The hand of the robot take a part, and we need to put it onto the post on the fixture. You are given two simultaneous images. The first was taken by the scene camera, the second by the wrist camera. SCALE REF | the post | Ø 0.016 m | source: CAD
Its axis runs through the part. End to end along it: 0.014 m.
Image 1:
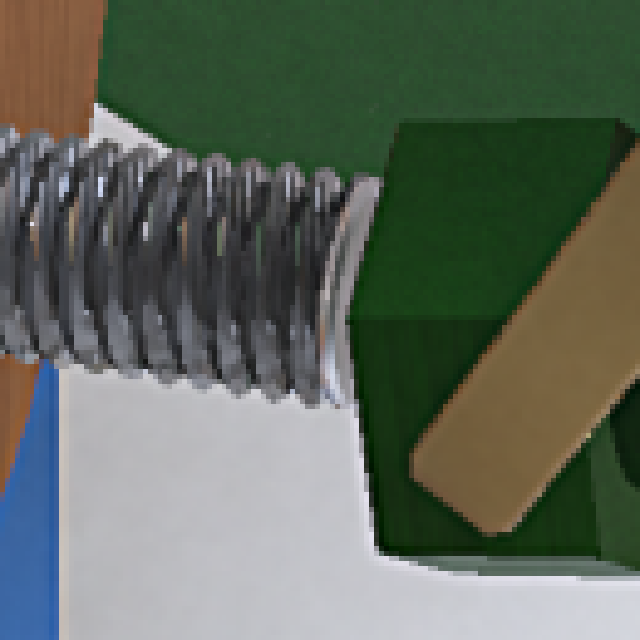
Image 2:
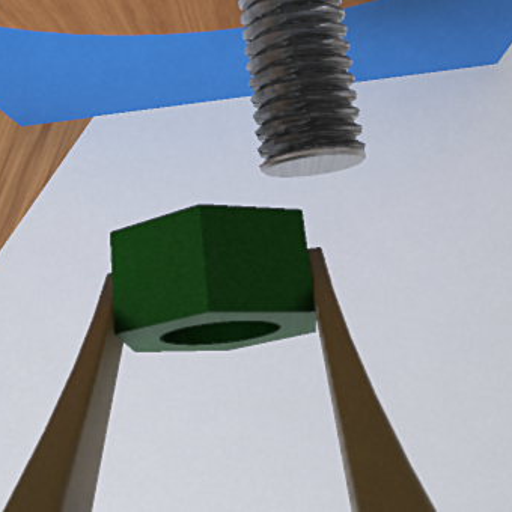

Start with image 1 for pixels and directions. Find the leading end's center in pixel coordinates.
[424, 352]
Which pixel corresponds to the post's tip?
[368, 295]
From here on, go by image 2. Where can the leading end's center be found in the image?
[211, 234]
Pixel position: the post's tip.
[313, 166]
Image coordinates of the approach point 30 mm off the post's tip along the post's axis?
[344, 381]
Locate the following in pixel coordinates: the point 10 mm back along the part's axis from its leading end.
[217, 306]
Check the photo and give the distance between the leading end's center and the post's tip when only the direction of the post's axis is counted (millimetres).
8 mm
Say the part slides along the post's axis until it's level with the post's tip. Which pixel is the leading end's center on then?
[204, 175]
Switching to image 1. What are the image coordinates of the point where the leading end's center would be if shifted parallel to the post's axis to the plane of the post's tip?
[293, 333]
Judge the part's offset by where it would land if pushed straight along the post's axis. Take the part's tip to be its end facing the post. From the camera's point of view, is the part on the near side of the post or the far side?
The near side.
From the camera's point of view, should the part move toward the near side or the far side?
Toward the far side.
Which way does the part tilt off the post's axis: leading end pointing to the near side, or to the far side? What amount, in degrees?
far side, 4°
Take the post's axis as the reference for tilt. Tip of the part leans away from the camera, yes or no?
Yes
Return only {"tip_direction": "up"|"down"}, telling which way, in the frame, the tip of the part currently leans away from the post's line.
{"tip_direction": "down"}
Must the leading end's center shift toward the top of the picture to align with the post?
yes
